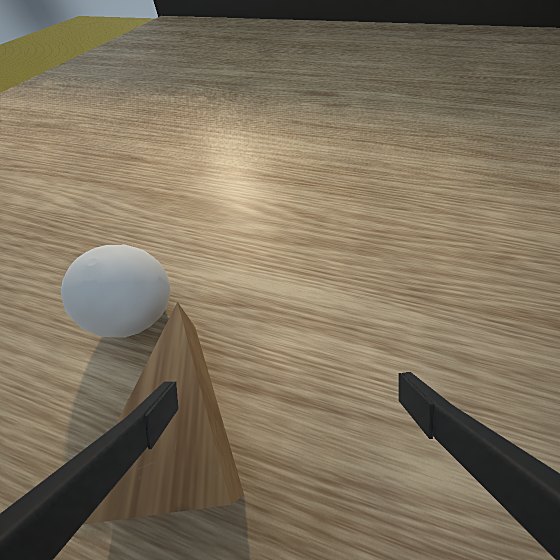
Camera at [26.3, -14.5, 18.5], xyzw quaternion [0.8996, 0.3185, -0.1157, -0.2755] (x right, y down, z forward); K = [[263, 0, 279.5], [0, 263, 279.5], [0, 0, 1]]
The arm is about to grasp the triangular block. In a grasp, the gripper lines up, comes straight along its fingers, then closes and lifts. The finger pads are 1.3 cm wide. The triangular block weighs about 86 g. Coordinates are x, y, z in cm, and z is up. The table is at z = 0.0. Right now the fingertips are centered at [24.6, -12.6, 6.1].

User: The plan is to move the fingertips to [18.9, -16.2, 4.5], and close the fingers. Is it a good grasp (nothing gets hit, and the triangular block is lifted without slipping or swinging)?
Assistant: No

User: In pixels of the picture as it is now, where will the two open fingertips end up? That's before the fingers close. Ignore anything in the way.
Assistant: [64, 385] and [252, 378]

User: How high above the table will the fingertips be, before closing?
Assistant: 4.5 cm

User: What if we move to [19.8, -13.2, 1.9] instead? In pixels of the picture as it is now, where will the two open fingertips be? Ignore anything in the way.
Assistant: [146, 366] and [300, 360]

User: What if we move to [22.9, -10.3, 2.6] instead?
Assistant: [210, 358] and [369, 351]
